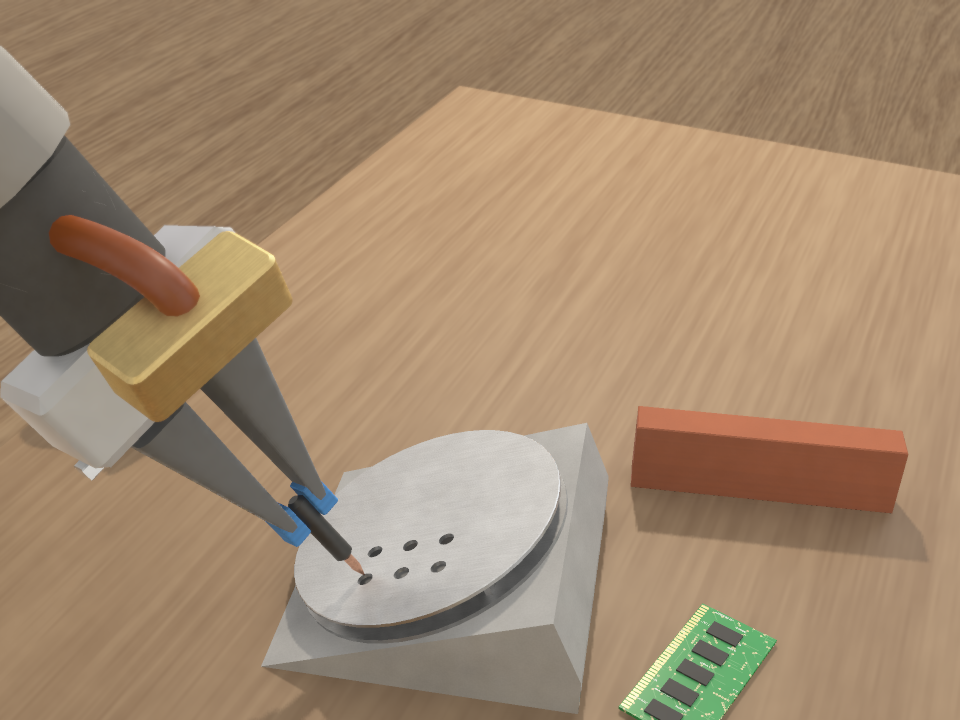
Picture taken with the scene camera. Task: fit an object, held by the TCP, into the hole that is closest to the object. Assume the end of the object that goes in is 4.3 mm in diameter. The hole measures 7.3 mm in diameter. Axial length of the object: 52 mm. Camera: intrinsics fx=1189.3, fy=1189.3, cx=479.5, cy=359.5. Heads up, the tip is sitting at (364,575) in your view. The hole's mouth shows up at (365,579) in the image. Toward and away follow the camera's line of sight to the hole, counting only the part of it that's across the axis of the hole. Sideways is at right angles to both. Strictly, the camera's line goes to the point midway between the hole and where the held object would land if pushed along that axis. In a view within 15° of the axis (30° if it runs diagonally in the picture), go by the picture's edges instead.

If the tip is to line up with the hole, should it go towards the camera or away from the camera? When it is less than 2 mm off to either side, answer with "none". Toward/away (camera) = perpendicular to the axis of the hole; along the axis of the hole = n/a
towards
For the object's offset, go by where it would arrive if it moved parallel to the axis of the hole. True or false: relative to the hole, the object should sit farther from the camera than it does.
False
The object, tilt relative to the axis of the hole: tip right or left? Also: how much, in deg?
right, 12.1°
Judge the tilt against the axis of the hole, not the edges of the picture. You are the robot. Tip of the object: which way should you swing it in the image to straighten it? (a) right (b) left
b
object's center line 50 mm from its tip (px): (296,503)
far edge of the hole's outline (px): (362,575)
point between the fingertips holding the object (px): (311,520)
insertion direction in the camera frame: [0.36, 0.81, 0.47]
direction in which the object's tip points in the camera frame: [0.53, 0.70, 0.48]
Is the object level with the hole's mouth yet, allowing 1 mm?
yes
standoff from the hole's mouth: 0.000 m
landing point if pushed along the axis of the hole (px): (364,575)
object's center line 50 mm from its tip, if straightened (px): (317,489)
